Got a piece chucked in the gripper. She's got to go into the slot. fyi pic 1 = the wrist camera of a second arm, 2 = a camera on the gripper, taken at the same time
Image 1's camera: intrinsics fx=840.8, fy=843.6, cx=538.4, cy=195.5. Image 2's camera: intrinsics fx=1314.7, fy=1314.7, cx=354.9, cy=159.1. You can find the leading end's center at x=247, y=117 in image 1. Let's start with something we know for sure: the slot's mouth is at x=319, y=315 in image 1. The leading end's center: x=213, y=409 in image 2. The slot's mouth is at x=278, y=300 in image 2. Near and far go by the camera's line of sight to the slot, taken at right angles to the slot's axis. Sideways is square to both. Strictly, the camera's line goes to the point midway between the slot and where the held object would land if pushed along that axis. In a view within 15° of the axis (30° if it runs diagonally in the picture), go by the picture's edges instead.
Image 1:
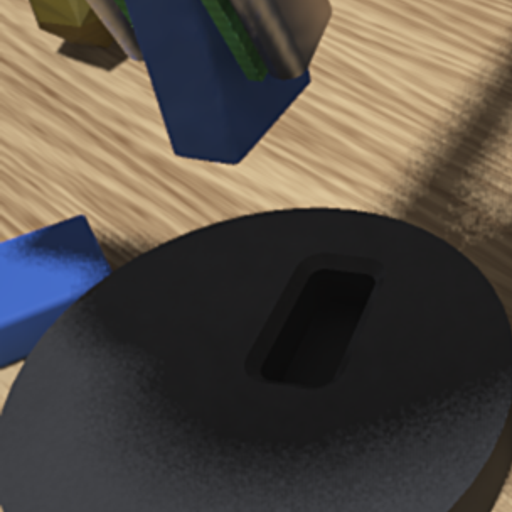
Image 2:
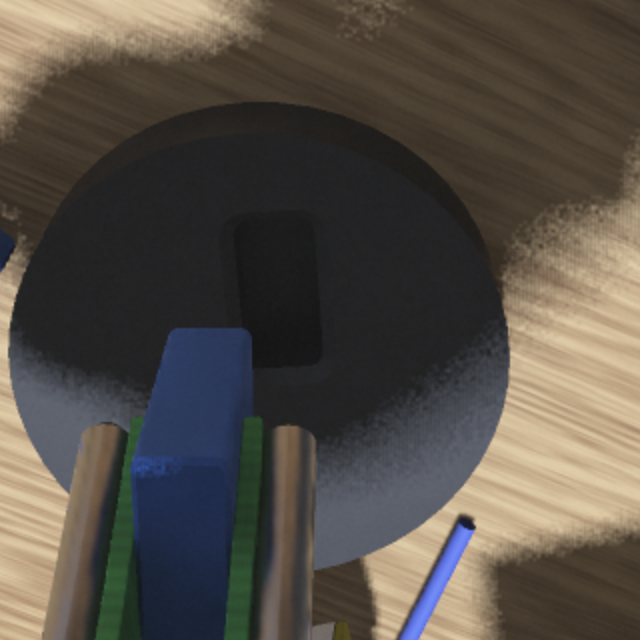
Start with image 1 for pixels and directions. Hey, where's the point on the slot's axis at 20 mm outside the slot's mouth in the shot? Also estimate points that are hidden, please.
x=298, y=221
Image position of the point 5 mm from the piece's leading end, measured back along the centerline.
x=239, y=86
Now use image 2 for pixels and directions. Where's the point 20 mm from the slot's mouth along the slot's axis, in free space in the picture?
x=272, y=370
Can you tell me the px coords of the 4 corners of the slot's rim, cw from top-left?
x=230, y=226, x=313, y=221, x=324, y=371, x=245, y=376
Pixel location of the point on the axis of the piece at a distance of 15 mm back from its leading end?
x=199, y=480
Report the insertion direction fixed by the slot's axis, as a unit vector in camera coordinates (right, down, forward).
[-0.01, -0.36, 0.93]
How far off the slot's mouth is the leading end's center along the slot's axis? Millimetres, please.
34.9 mm
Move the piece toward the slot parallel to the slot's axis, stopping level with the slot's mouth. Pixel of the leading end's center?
x=234, y=281
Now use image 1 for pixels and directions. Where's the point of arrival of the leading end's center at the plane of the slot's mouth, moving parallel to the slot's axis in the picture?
x=291, y=294
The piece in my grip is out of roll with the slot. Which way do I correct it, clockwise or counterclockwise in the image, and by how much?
Counterclockwise, by 4°.
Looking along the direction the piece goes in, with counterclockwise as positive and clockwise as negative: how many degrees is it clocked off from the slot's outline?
-4°
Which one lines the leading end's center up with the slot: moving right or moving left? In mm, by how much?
3.4 mm right
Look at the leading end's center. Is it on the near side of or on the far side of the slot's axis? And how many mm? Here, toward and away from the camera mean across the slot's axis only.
6.2 mm to the far side
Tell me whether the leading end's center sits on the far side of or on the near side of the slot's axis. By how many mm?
6.2 mm to the far side
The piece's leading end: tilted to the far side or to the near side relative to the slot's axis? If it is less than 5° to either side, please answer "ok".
ok
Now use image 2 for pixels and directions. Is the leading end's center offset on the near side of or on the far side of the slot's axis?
near side
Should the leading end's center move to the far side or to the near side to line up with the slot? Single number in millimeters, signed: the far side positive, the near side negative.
2.3
